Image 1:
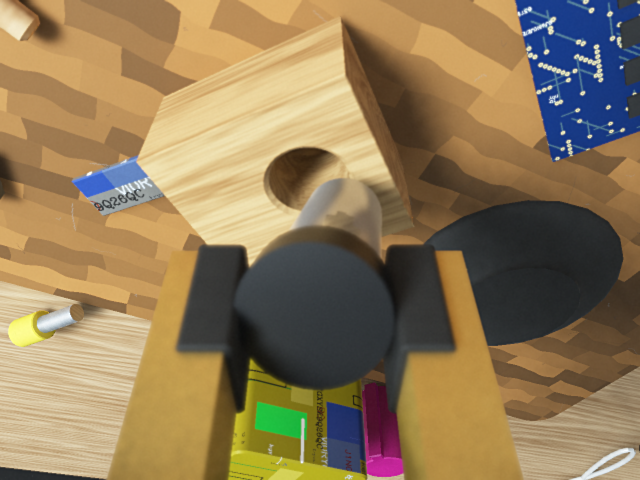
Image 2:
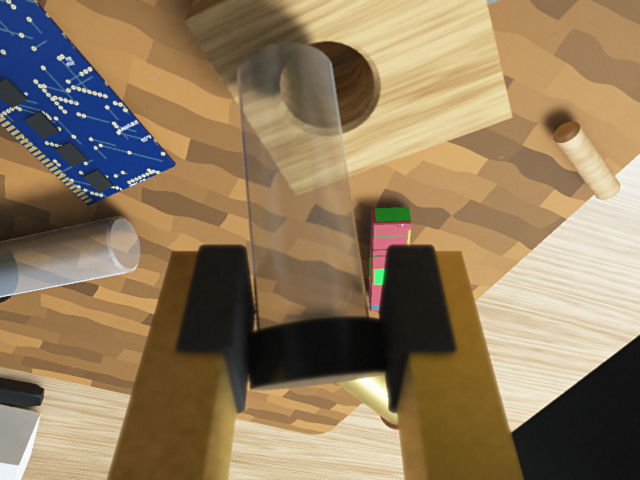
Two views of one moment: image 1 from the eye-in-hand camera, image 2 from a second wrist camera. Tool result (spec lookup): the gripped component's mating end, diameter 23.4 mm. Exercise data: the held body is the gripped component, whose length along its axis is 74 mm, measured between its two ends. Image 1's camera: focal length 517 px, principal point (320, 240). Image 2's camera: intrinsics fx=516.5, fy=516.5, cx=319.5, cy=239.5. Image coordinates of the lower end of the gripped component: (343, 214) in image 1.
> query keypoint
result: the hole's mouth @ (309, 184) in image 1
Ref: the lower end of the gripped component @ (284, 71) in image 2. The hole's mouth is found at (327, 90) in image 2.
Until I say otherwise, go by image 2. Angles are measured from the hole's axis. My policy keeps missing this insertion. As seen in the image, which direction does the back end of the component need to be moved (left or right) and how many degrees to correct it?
Left, 8 degrees

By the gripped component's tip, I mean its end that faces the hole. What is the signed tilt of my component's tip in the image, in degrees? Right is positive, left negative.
-8°

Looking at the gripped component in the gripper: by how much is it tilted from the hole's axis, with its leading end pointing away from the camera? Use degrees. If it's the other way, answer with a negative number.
-27

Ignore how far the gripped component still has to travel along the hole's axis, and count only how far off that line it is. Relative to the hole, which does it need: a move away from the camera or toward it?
away
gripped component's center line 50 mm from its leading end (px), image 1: (326, 270)
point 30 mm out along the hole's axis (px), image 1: (307, 255)
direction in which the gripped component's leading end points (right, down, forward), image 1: [0.12, -0.29, 0.95]
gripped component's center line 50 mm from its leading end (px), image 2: (306, 267)
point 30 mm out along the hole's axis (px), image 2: (328, 157)
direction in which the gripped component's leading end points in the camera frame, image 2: [-0.12, -0.94, 0.31]
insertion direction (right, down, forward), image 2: [0.00, -0.70, 0.71]
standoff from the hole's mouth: 5 mm
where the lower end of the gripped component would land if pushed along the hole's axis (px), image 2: (285, 62)
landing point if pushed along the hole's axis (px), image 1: (343, 203)
